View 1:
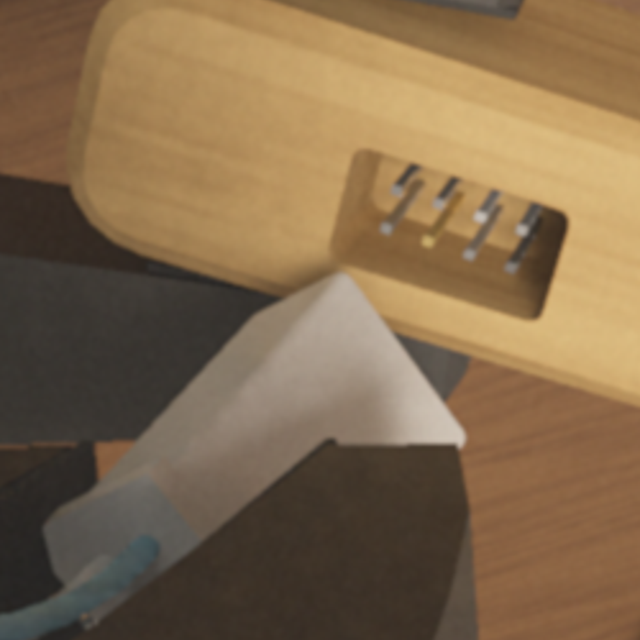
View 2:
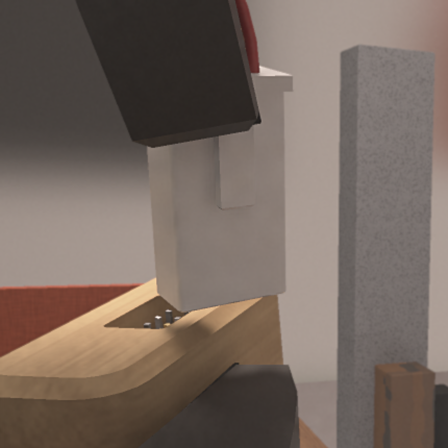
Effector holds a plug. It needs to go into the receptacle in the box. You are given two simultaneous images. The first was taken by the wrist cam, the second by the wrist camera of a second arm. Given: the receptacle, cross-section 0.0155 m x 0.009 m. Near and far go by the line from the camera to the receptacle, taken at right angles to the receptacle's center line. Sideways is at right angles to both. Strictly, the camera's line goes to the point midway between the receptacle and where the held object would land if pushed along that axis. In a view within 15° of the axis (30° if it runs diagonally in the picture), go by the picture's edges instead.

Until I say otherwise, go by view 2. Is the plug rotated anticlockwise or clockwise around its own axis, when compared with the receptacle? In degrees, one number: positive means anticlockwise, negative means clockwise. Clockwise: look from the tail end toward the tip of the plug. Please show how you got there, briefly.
Across its tip, its midline runs from (167, 303) to (274, 283)
Matched to the receptacle, that would run from (197, 313) to (245, 275)
So it's rolled about 42° clockwise
=> -42

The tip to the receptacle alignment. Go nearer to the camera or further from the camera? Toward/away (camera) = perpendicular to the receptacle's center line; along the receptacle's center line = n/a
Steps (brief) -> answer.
View 2: tip at (223, 293), receptacle at (161, 310)
View 1: tip at (360, 378), receptacle at (449, 236)
Let g be the gap along the axis, d the offset away from view 2's camera, and s the offset to the right in view 2
s ≈ 8.2 mm
In view 2 it looks 1.4 mm out along the axis: 0.96 g + 0.28 d - 0.01 s = 1.4
In view 1 it looks 11.6 mm out along the axis: 0.4 g - 0.65 d + 0.65 s = 11.6
Solving: g = 3.7 mm, d = -7.4 mm
=> Further

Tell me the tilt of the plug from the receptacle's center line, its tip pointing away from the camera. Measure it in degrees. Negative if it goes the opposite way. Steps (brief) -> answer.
Tip at (223, 293)
20 mm back along its center line: (217, 146)
If it were straight, that would be at (207, 144)
The difference has a component of 1.9 px nearer to the camera
At about 0.9 px/mm, that's 1.9 / 0.9 = 2.1 mm
Its tail end leans asin(2.1 / 20) = 6° that way, so its tip points further from the camera
=> 6

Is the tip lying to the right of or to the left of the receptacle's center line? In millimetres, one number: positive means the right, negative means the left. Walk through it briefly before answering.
Tip at (223, 293), receptacle at (161, 310)
Gap along the axis ≈ 3.7 mm
Pushed straight in, it lands at (225, 318)
Its miss has a component of 63.0 px to the right
Scale that way ≈ 7.67 px/mm
Offset = 63.0 / 7.67 = 8.2 mm
=> 8.2

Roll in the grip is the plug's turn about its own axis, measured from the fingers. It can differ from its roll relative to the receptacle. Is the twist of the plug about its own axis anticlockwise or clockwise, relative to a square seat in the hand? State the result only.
Anticlockwise

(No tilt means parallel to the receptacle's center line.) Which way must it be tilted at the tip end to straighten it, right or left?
right

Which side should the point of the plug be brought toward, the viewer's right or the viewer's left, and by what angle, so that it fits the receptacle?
The viewer's right, 3°
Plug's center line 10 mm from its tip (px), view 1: (306, 449)
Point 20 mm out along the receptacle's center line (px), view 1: (373, 346)
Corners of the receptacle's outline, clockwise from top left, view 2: (99, 327), (159, 294), (216, 295), (163, 329)
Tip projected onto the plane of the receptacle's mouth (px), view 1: (374, 358)

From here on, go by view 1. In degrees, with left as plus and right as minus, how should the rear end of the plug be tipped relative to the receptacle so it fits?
-6°
